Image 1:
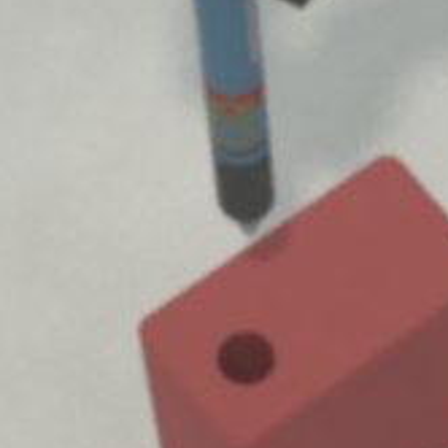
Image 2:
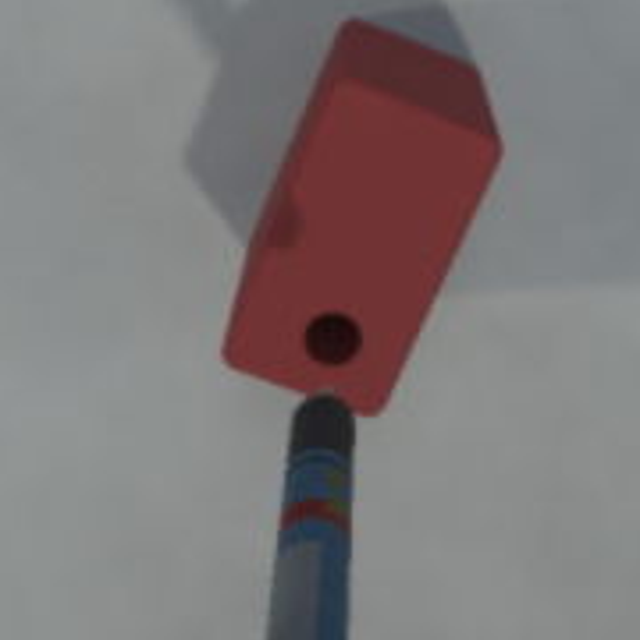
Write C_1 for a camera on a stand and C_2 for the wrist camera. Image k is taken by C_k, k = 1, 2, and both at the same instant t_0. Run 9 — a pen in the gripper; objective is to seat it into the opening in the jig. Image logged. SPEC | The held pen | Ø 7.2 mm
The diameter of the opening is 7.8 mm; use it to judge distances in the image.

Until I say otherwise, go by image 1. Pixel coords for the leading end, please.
(250, 236)

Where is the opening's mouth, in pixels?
(246, 358)

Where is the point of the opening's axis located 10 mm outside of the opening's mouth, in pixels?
(242, 323)

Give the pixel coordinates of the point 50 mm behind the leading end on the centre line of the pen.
(227, 21)

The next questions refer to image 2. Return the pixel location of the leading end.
(325, 389)

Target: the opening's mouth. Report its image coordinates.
(332, 339)

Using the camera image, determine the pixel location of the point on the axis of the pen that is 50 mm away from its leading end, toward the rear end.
(309, 602)

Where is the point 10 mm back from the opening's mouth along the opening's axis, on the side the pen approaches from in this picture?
(330, 367)

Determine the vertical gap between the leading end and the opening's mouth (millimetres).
27.0 mm

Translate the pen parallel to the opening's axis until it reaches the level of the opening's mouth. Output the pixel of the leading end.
(332, 312)

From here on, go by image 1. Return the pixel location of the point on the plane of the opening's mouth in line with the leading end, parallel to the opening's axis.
(261, 334)

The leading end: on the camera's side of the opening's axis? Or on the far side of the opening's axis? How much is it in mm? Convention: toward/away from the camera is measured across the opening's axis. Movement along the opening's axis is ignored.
Far side, 3.2 mm

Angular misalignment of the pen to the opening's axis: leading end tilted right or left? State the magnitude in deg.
0 degrees
